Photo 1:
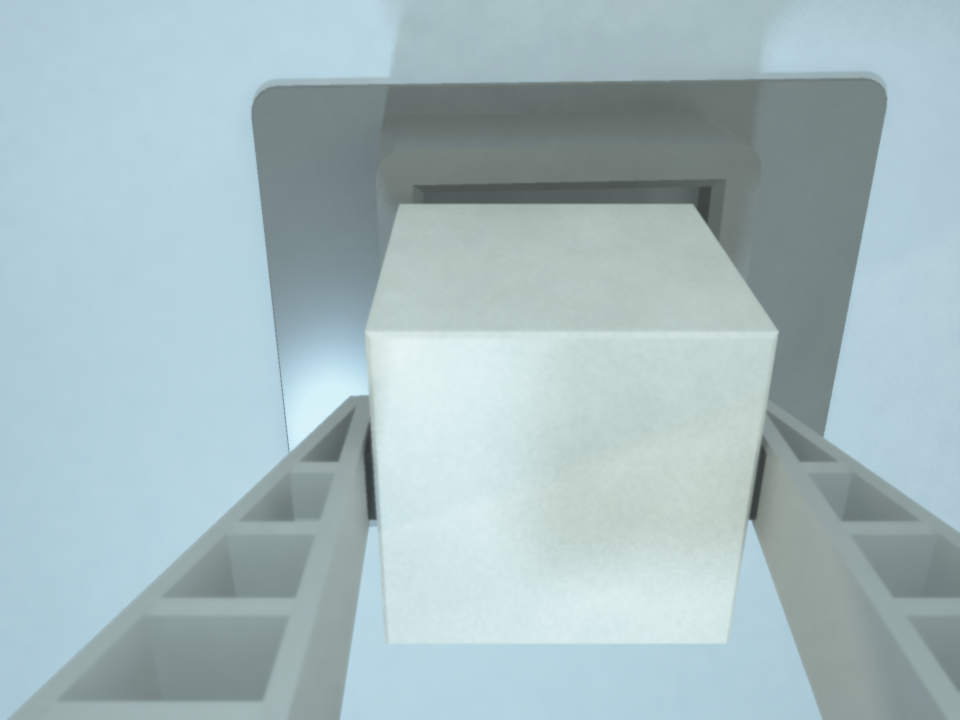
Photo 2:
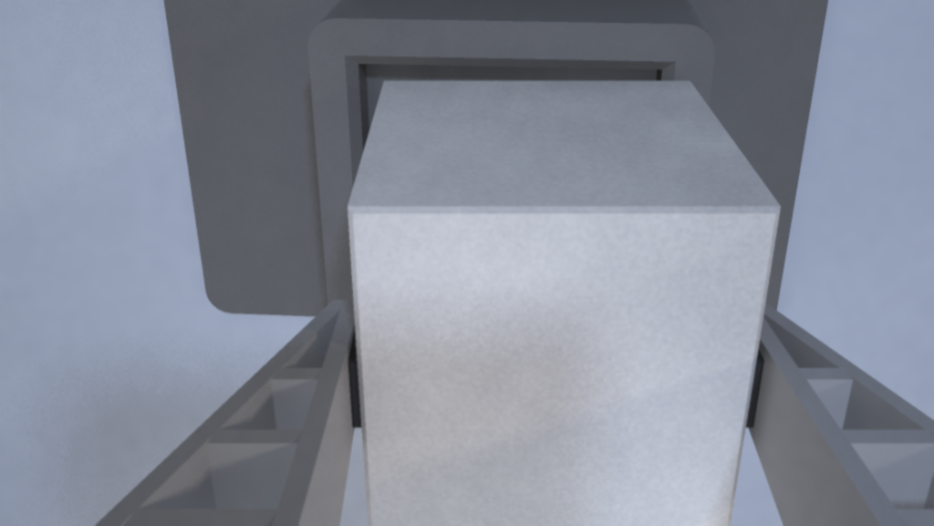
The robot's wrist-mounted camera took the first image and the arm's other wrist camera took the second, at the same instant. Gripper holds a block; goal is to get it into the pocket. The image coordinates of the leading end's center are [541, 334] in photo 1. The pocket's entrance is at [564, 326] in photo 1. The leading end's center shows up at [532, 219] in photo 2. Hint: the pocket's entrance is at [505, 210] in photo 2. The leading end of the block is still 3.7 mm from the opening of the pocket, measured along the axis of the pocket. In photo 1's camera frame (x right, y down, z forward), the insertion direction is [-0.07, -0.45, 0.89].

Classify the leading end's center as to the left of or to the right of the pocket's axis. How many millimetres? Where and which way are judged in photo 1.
left, 4.9 mm

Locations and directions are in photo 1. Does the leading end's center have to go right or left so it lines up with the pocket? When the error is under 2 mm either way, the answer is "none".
right

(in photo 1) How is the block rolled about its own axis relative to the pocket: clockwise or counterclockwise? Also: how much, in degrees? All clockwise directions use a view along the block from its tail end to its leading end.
0°

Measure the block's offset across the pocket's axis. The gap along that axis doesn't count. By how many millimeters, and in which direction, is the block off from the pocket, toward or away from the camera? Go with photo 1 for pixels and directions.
1.7 mm toward the camera

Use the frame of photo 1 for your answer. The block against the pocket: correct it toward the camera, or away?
away

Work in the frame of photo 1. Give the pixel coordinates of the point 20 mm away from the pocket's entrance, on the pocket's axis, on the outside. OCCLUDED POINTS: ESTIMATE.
[581, 371]

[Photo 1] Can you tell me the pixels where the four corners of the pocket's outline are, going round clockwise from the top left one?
[423, 195], [714, 189], [686, 438], [431, 448]

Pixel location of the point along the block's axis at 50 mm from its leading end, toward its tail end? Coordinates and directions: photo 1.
[560, 478]

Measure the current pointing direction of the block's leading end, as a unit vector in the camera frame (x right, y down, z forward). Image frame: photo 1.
[0.00, -0.45, 0.89]

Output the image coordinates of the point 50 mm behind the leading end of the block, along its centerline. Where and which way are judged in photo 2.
[552, 363]

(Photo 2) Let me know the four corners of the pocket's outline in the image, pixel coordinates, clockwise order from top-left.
[356, 66], [663, 72], [638, 338], [370, 328]

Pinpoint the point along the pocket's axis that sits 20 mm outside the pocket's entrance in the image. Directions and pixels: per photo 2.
[500, 257]

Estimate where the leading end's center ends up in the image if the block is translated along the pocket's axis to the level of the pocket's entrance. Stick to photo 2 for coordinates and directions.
[532, 211]

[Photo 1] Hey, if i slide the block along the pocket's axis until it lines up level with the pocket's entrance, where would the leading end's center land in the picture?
[539, 327]

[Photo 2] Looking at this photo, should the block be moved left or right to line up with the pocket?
It should be moved left.

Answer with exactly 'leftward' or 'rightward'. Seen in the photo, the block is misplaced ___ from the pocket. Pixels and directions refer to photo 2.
rightward
